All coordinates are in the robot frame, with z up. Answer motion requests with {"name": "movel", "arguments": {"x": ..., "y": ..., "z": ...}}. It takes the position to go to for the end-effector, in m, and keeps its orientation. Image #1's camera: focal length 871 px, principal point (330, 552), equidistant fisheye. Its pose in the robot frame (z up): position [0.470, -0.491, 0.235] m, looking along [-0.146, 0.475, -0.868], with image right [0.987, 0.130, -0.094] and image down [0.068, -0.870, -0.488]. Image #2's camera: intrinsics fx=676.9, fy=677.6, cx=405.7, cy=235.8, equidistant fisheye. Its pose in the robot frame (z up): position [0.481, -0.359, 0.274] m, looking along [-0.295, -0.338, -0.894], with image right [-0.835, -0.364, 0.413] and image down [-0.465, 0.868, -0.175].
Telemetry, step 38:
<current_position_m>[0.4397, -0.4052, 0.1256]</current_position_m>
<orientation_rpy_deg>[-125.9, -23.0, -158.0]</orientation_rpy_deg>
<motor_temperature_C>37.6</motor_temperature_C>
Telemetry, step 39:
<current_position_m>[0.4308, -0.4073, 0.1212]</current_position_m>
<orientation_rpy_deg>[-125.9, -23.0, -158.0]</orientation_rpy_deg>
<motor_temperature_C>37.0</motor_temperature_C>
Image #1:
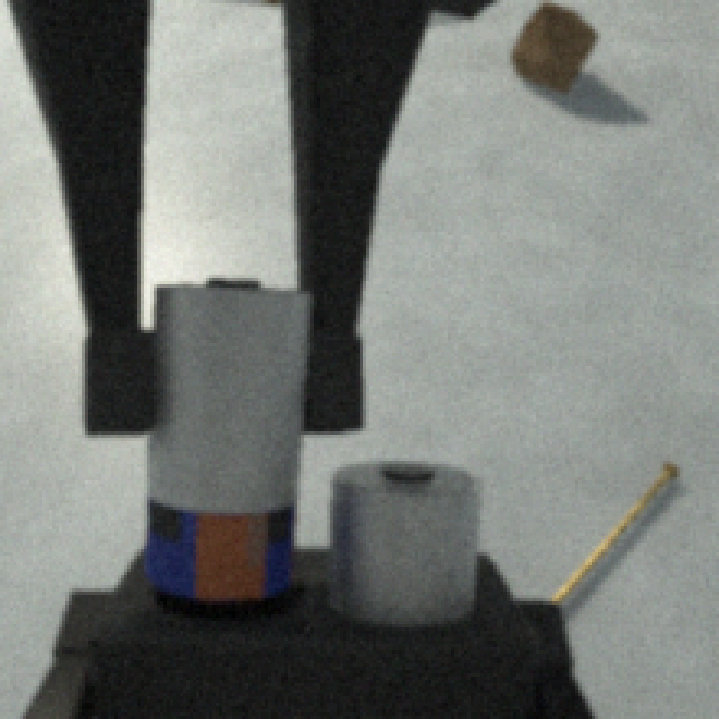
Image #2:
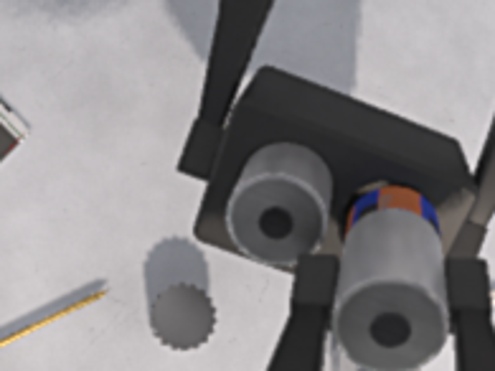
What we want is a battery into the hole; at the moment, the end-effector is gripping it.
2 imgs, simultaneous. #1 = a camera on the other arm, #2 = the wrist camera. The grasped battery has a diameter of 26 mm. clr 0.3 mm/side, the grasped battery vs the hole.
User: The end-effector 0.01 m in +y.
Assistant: {"name": "movel", "arguments": {"x": 0.4308, "y": -0.3973, "z": 0.1212}}

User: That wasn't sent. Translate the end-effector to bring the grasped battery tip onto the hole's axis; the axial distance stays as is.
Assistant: {"name": "movel", "arguments": {"x": 0.4320, "y": -0.4062, "z": 0.1202}}
